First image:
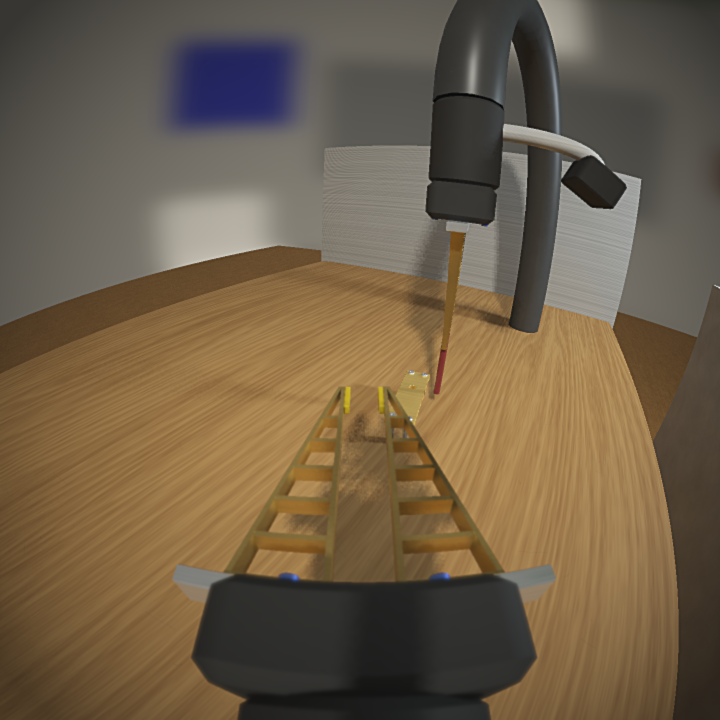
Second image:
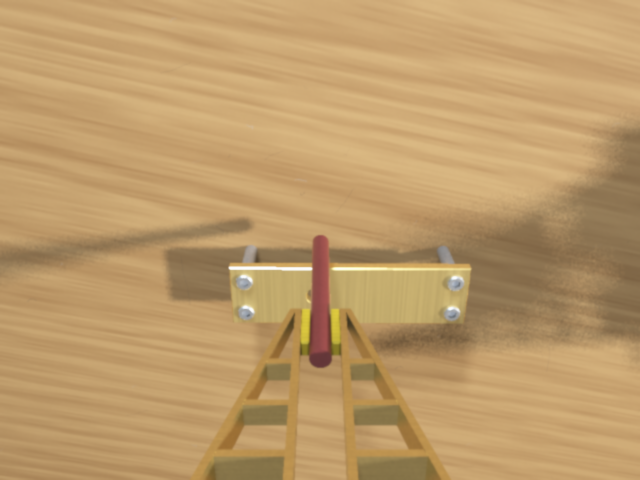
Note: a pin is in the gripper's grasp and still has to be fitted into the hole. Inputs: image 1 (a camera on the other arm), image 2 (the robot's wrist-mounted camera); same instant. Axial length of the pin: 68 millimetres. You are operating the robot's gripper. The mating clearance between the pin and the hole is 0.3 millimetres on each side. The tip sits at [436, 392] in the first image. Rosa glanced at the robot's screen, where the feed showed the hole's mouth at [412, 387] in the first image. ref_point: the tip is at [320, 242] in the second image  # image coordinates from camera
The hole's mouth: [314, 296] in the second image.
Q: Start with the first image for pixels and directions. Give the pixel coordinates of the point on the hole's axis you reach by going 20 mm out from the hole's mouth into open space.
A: [415, 368]
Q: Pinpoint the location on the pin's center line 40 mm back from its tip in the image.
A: [443, 354]
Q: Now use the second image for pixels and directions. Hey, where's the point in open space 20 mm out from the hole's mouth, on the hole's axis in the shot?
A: [314, 326]
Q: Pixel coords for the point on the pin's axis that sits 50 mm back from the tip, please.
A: [320, 319]
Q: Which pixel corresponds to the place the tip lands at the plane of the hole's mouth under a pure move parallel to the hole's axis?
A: [320, 242]
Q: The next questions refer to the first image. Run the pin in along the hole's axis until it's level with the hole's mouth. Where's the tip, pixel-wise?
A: [436, 392]
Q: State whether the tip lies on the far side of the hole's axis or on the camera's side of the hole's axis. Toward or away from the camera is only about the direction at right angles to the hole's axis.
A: Camera's side
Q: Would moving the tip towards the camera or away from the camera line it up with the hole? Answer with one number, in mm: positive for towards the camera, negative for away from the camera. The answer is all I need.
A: -3.9
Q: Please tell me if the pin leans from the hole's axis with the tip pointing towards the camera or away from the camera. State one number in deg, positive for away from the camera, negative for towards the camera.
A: 0
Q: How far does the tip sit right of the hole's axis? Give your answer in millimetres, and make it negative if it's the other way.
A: 22.7
